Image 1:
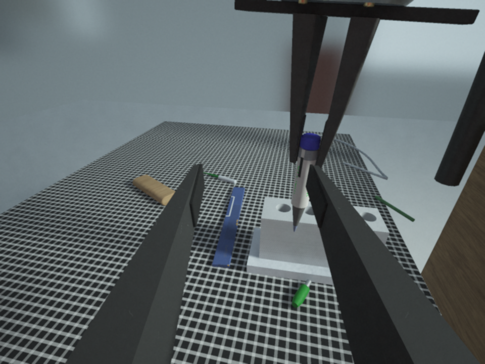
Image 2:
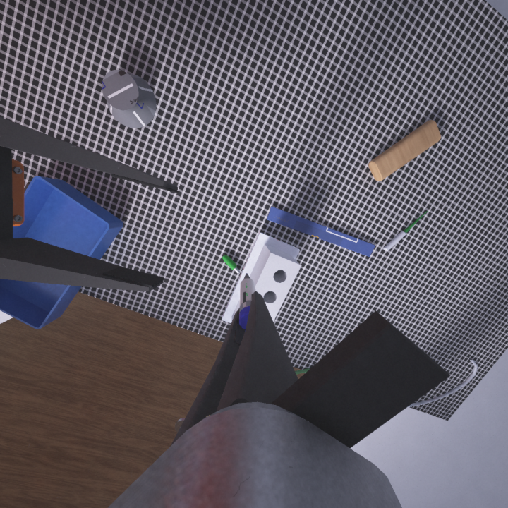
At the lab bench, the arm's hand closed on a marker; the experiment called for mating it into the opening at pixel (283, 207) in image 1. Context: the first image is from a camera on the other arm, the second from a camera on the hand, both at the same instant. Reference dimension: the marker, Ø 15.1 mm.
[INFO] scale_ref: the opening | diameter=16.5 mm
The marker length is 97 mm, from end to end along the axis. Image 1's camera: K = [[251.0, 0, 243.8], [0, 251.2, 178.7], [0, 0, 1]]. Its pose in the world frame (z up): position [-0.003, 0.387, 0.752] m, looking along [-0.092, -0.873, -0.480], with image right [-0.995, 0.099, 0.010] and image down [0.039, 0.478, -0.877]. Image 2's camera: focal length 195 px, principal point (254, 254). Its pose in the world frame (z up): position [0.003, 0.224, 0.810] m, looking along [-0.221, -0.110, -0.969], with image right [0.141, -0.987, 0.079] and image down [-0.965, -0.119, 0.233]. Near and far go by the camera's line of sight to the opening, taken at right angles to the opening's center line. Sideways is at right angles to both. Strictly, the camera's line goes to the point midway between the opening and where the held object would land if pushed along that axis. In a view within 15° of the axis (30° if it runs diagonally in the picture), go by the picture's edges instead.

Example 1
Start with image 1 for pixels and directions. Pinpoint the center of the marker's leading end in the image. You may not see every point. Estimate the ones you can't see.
(294, 231)

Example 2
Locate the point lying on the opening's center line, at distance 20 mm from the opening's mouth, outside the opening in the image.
(285, 192)

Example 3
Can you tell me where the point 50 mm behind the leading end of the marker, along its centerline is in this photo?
(302, 187)

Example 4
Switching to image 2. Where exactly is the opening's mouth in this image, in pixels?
(280, 276)

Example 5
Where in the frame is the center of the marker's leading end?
(246, 273)

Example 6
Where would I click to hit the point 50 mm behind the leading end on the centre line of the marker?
(247, 292)

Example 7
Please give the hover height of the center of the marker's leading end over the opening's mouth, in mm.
1.1 mm

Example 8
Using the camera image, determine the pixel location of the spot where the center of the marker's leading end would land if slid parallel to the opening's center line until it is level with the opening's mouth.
(246, 273)

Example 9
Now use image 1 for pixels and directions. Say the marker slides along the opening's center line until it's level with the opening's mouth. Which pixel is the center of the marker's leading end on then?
(294, 232)

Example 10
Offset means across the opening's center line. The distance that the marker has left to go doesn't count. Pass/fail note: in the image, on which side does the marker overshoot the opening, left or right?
Right

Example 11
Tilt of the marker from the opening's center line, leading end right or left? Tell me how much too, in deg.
Left, 2°

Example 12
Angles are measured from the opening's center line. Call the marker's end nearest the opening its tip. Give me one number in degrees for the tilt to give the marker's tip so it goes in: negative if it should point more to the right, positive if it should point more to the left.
-2°

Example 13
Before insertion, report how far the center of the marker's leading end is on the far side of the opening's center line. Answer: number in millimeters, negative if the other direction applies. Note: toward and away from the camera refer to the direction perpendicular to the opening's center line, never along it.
-38.5

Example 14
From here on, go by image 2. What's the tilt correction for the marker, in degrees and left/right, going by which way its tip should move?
2° left

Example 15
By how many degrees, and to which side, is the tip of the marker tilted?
2° to the right
